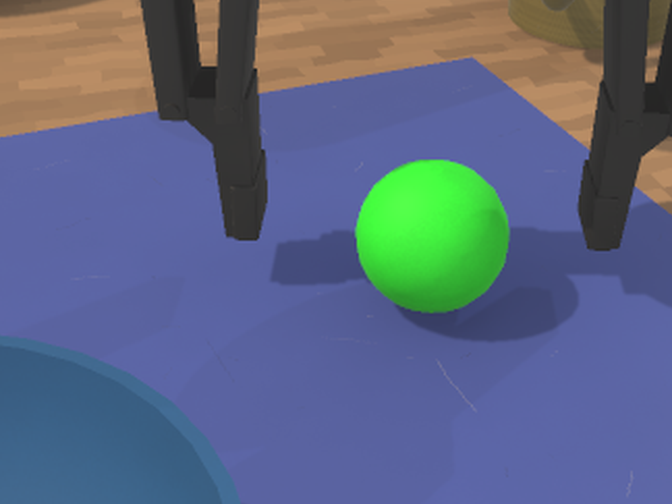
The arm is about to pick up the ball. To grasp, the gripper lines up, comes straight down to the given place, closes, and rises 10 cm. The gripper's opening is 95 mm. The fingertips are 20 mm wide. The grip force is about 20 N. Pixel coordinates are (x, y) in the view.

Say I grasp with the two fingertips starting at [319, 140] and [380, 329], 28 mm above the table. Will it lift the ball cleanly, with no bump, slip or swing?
No
